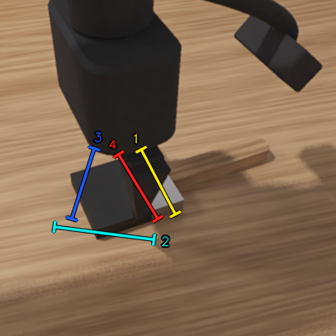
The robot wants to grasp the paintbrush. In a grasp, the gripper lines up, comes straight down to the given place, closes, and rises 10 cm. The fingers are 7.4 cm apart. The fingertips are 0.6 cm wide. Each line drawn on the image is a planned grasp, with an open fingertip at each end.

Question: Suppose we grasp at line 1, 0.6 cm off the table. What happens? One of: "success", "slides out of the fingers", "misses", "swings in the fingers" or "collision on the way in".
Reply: success
